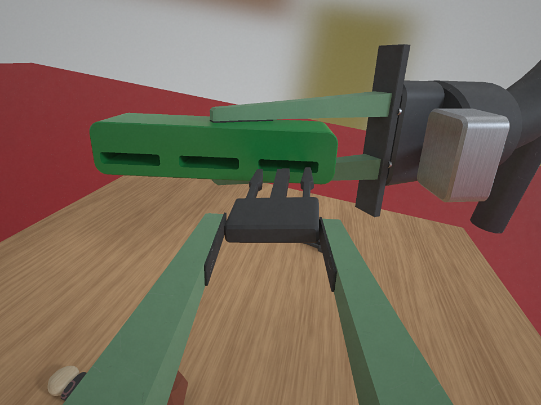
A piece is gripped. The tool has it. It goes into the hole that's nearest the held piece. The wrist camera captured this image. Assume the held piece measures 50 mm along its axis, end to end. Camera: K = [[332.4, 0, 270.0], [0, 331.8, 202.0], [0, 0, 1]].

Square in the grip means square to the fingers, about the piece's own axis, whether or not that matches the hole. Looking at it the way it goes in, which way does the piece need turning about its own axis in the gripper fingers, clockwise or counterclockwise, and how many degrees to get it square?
7° clockwise
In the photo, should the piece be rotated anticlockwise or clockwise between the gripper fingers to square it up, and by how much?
It should be rotated 7° clockwise between the fingers.
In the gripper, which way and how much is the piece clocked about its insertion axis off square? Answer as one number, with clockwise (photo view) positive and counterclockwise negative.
-7°
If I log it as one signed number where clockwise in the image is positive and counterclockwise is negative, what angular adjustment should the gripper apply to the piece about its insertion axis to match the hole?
7°
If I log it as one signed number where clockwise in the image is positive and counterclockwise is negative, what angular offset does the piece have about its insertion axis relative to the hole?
-7°
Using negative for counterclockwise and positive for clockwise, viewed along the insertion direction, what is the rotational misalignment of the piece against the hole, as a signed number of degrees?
-7°
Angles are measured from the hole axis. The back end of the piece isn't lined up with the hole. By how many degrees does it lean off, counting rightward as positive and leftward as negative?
-6°
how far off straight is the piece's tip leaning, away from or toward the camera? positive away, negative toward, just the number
-7°
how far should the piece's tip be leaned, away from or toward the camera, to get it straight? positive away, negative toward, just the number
+7°
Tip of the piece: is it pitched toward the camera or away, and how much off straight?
Toward, 7°
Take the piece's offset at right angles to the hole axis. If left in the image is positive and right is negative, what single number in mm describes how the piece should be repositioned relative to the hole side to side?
-2 mm
